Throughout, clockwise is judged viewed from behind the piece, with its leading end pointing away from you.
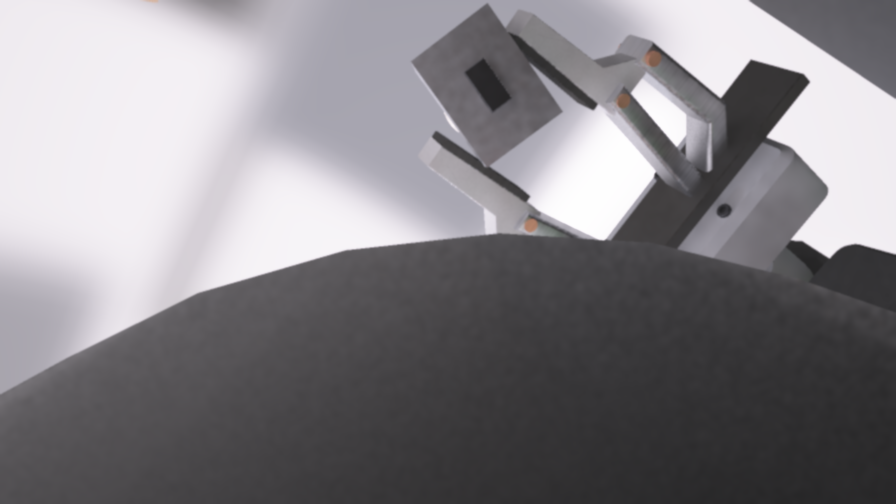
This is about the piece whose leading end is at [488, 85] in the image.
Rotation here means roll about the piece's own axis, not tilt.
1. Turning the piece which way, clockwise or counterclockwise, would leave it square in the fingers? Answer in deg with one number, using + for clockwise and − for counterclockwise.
19

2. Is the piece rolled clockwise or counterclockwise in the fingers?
Counterclockwise
